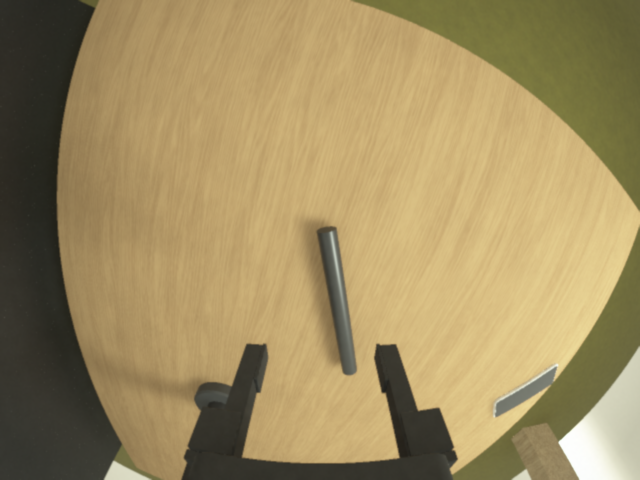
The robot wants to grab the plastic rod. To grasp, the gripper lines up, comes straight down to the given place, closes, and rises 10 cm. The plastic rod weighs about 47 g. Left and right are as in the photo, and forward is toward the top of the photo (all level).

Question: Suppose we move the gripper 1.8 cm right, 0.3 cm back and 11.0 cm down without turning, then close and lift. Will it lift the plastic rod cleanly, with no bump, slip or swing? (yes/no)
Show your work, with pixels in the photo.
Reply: Open fingertips: [304, 278] and [373, 278]
Their height above the table: 0.6 cm
Way in: clear.
The fingers overlap it by 1.3 cm from their tips.
Width at the pads: 2.0 cm
Once gripped, the pads press on it about 5° from head-on.
Weight: about 47 g
Center of mass: [340, 312], 3.9 cm horizontally from the middle of where it's gripped
The pads can hold that.
Answer: yes
